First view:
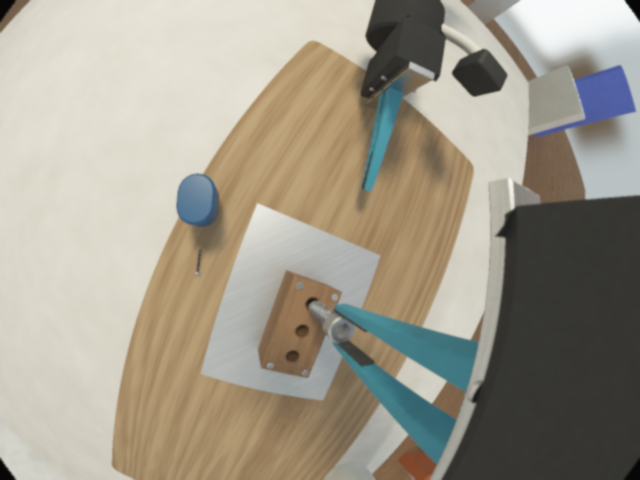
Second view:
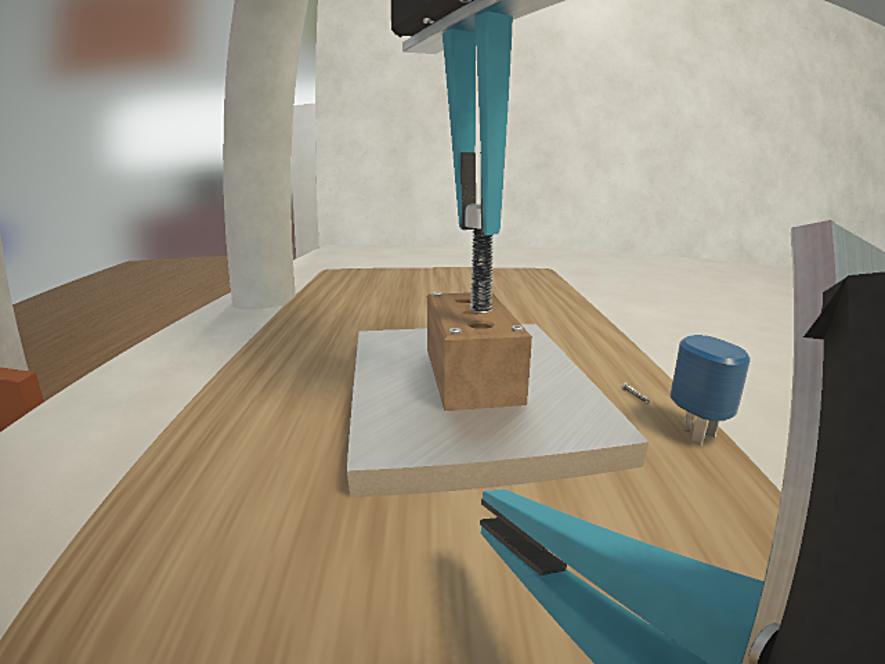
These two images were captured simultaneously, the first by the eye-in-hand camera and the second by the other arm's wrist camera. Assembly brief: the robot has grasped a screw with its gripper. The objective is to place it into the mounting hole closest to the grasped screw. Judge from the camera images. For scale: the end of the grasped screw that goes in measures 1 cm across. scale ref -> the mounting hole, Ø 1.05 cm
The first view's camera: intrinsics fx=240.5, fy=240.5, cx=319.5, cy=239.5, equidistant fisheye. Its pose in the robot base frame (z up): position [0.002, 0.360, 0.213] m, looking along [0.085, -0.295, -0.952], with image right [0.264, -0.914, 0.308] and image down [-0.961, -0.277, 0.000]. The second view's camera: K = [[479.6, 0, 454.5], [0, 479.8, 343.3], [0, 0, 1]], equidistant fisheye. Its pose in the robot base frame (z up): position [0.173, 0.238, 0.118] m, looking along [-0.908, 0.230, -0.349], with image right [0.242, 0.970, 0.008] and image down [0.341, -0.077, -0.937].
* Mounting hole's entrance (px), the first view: (312,304)
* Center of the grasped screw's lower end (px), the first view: (315,307)
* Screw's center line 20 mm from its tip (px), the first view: (325,315)
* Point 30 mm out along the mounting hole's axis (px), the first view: (326,317)
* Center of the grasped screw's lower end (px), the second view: (480,310)
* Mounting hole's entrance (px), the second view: (480,324)
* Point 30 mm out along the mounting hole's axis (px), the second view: (482,261)
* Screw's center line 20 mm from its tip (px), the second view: (482,268)
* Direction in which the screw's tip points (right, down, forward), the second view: [-0.01, 0.94, 0.35]
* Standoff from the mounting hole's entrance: 0.67 cm
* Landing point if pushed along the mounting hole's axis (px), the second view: (480,324)
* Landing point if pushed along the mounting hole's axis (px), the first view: (313,304)
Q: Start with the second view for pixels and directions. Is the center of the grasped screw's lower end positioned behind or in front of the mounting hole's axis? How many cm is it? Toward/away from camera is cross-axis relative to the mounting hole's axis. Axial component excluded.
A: 0.01 cm in front
